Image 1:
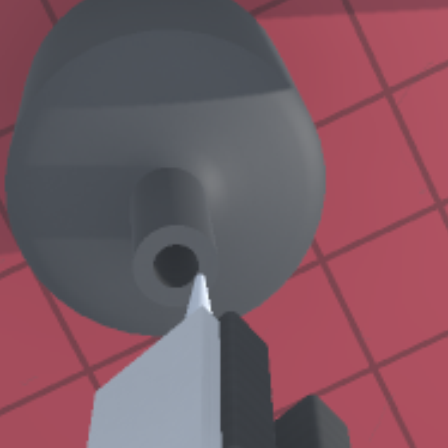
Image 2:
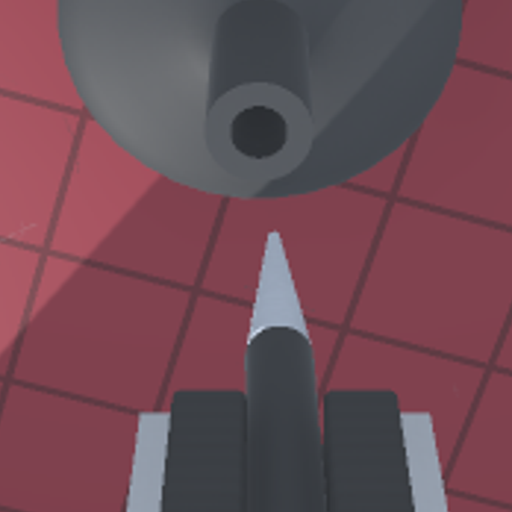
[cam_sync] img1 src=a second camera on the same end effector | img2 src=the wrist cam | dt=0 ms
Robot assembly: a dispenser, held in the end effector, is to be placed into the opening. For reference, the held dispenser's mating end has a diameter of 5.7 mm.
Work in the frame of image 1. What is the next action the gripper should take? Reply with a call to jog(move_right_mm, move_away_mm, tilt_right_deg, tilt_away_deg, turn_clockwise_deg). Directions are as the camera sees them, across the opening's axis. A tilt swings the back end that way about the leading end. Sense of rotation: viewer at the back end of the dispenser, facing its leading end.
jog(-2.9, 3.8, 5, -2, 0)
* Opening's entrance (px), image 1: (176, 266)
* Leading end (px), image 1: (200, 278)
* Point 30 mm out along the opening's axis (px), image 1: (187, 367)
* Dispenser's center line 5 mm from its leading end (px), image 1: (199, 296)
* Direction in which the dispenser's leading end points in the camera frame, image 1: [0.00, -0.23, 0.97]
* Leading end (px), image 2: (273, 236)
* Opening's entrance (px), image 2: (258, 132)
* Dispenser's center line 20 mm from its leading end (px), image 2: (278, 330)
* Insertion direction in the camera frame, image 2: [0.00, -0.34, 0.94]
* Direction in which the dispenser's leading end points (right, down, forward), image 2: [-0.01, -0.26, 0.97]
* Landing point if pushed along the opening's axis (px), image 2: (273, 170)
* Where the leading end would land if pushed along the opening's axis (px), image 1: (193, 236)

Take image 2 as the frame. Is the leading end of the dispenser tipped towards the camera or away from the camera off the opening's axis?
Away

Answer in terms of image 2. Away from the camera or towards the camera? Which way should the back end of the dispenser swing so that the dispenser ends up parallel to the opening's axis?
Away
